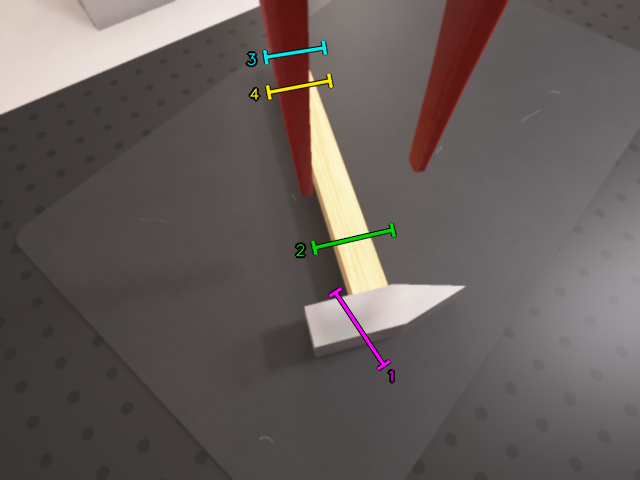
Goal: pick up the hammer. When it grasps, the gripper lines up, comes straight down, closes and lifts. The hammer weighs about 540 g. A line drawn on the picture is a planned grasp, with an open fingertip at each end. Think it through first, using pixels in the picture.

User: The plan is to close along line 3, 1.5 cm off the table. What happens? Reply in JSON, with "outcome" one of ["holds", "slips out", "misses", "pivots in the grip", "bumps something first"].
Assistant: Open fingertips: [265, 57] and [324, 47]
Way in: clear.
The fingers overlap it by 0.5 cm from their tips.
They meet a corner or a slope.
That's too steep for friction to hold.
Answer: {"outcome": "slips out"}
